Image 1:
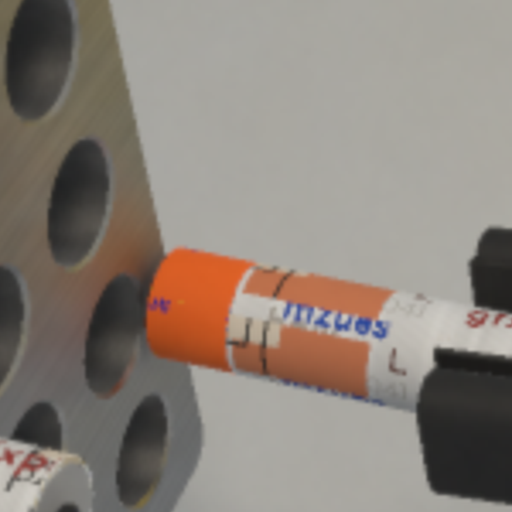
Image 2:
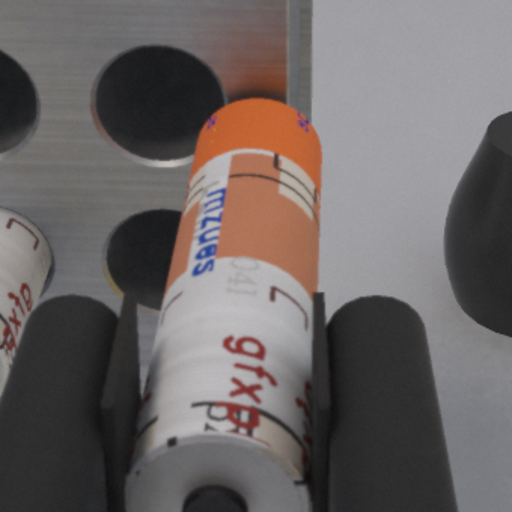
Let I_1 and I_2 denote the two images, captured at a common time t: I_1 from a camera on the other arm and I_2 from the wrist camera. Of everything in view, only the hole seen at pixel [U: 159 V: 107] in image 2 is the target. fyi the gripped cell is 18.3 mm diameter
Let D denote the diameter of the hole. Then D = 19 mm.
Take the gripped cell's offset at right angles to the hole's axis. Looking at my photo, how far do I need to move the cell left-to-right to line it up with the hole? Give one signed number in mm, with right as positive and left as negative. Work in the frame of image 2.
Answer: -15.6 mm
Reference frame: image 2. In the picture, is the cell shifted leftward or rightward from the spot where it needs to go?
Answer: It's shifted rightward.
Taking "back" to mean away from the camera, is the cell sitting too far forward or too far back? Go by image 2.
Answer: too far back
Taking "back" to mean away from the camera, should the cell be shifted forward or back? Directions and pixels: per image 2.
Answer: forward
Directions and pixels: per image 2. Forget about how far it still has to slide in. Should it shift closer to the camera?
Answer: Yes
